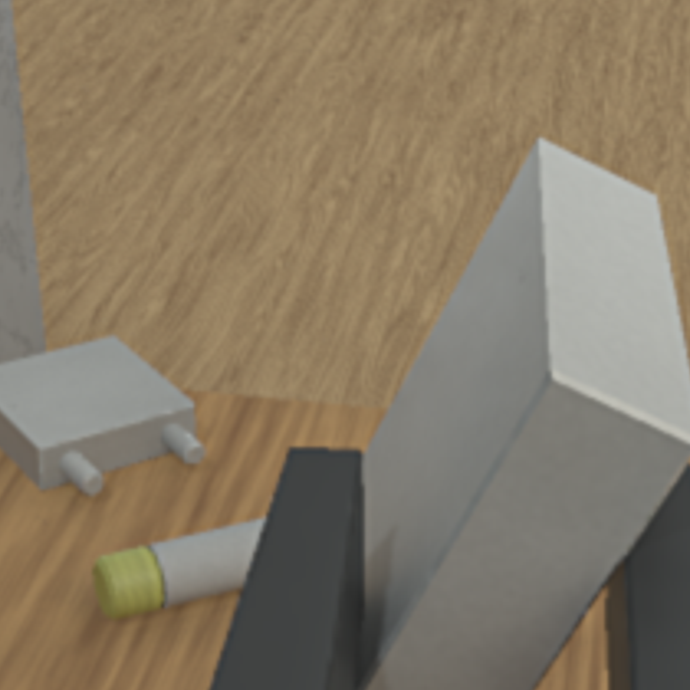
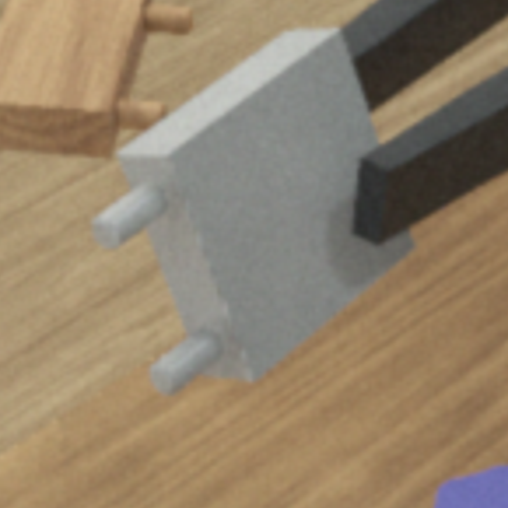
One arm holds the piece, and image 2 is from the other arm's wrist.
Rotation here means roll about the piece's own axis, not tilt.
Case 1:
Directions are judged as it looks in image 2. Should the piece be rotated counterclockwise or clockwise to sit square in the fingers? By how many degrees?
clockwise, 25°

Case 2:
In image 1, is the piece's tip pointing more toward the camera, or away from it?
away

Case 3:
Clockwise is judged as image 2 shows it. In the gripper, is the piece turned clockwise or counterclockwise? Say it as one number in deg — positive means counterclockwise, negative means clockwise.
25
